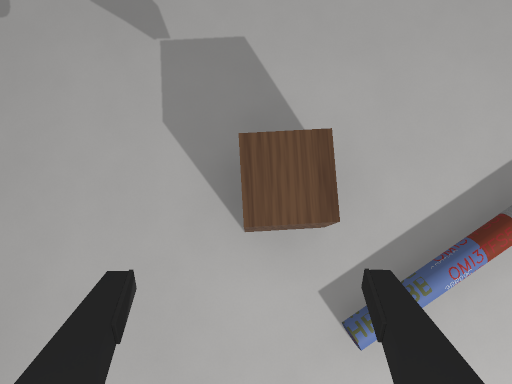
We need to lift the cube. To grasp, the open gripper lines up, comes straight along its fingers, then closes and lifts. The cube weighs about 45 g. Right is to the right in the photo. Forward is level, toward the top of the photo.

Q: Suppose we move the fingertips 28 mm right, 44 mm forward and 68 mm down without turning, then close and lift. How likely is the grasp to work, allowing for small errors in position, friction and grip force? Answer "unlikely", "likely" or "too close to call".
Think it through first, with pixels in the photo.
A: Open fingertips: (231, 180) and (382, 180)
Their height above the table: 19 mm
Way in: clear.
The fingers overlap it by 34 mm from their tips.
Width at the pads: 41 mm
Once gripped, the pads press on it head-on.
Weight: about 45 g
Center of mass: (284, 184)
The pads can hold that.
Answer: likely

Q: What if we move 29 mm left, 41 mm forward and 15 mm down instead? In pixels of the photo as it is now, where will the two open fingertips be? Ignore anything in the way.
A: (72, 166) and (272, 165)

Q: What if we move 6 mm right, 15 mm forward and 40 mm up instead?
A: (119, 223) and (423, 222)
